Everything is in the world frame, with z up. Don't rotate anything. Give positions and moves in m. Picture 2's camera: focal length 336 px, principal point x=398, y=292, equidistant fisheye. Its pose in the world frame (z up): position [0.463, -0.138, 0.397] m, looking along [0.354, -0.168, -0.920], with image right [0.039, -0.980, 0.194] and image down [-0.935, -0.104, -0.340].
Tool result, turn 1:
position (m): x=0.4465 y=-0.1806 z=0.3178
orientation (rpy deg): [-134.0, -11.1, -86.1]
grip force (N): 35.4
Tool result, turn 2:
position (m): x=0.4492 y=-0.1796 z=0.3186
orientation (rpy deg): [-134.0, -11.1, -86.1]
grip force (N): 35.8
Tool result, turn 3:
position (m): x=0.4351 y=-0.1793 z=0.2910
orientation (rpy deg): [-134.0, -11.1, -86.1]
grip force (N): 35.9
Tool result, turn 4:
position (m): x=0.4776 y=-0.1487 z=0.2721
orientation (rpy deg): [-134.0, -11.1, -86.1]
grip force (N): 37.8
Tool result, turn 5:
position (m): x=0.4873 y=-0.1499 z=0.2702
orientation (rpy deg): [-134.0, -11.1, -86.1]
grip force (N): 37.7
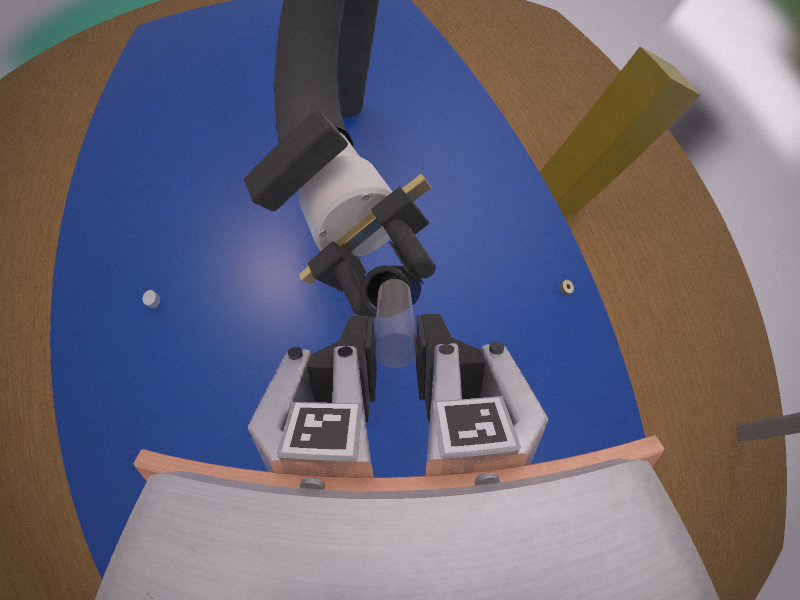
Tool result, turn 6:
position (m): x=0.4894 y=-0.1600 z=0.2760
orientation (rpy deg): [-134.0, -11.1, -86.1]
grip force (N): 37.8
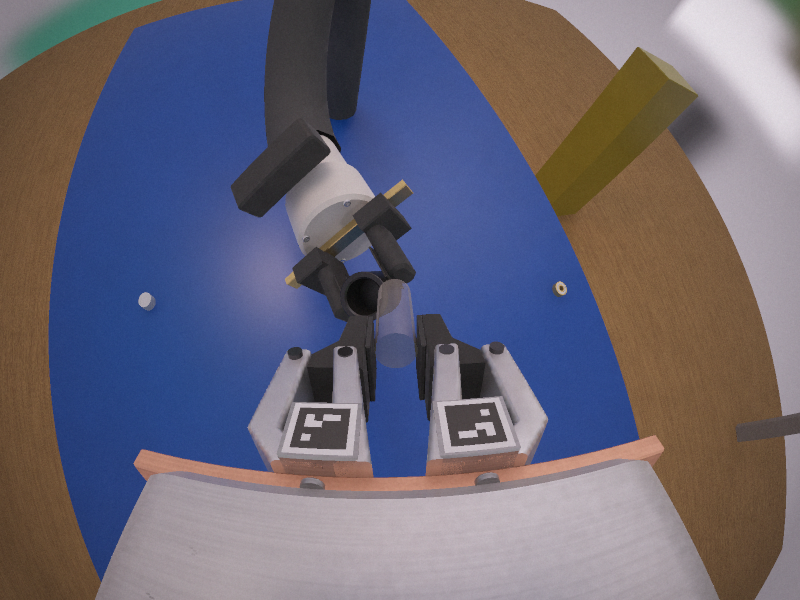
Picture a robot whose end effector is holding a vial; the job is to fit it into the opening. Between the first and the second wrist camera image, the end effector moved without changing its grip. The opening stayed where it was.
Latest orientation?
[-134.0, -11.1, -86.1]
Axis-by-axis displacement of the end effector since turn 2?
x=0.0402 y=0.0196 z=-0.0426
